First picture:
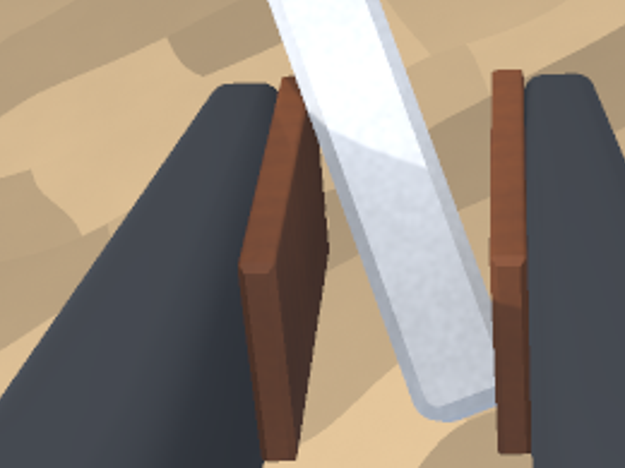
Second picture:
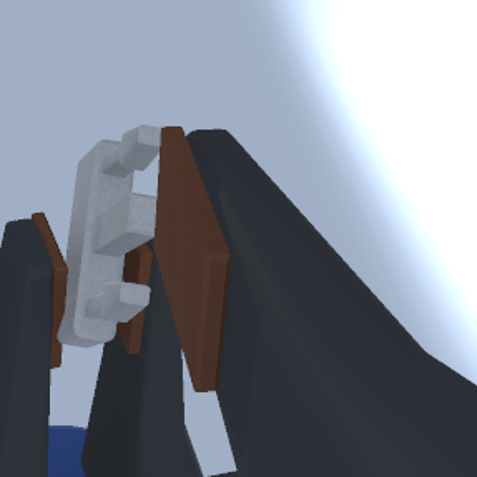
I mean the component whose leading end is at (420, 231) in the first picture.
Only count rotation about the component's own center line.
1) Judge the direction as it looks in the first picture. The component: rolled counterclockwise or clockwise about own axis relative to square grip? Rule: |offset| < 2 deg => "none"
counterclockwise
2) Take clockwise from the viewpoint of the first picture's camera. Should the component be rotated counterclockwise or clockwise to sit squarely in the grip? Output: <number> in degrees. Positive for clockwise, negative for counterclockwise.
19
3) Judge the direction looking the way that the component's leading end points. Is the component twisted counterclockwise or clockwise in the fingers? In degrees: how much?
19 deg counterclockwise
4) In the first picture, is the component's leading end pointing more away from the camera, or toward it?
away
